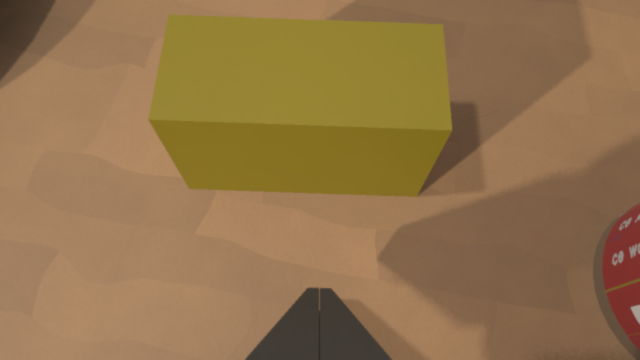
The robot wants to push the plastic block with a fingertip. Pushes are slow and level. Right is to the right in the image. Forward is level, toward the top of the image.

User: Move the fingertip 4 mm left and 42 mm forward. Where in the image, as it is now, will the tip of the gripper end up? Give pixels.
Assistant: (304, 142)

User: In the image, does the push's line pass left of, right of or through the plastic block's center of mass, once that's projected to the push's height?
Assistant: Through it

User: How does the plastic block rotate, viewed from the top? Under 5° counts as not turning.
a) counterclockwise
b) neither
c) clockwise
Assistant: b
